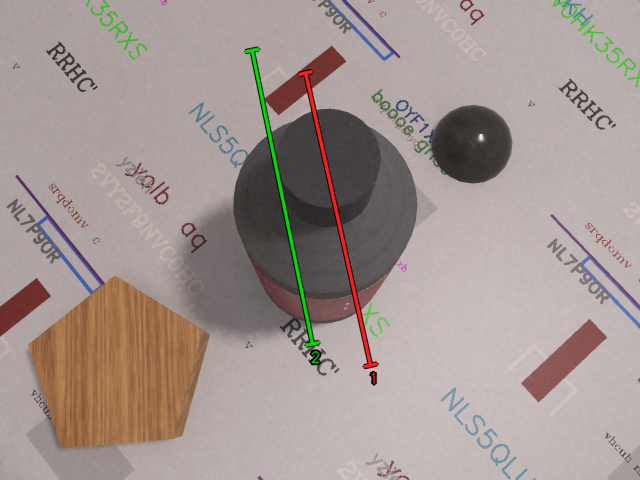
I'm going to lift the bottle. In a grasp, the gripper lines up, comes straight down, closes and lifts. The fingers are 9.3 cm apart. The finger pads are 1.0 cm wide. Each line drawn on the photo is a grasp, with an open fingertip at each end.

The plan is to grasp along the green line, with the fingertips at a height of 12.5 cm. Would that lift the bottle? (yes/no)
no

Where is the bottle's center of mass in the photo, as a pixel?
(323, 230)
